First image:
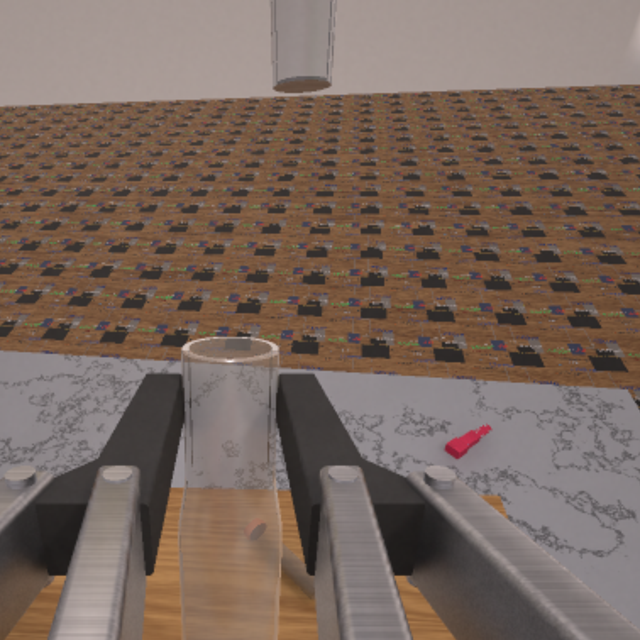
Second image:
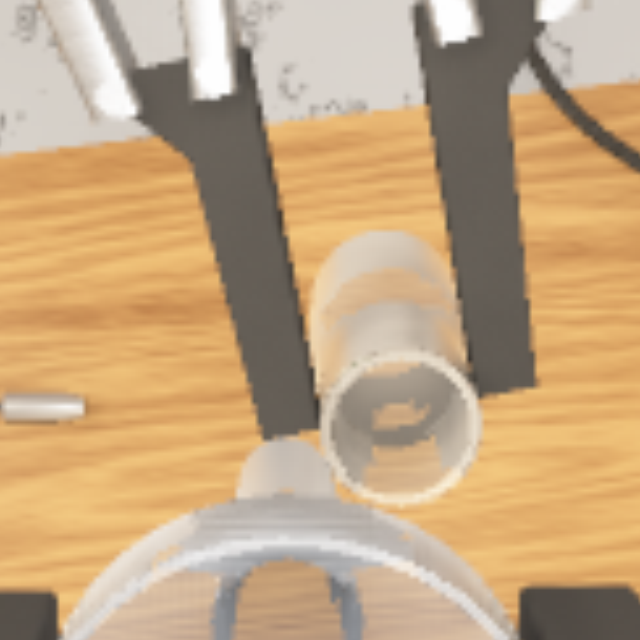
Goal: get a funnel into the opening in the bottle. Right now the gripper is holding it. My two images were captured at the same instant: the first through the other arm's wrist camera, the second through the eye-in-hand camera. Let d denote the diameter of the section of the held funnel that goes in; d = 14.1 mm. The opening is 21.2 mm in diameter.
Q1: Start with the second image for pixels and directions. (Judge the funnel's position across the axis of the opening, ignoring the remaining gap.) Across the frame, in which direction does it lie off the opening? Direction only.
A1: left

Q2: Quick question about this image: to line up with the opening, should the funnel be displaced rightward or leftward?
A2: It should be displaced rightward.

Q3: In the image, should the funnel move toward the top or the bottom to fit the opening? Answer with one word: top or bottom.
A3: bottom

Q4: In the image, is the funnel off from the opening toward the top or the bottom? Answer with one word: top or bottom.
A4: top

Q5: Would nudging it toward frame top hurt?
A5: Yes

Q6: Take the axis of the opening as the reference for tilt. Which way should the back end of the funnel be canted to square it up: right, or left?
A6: It should be canted left.

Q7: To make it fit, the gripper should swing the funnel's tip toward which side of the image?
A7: Right

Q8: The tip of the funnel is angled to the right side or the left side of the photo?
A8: It is angled to the left side.
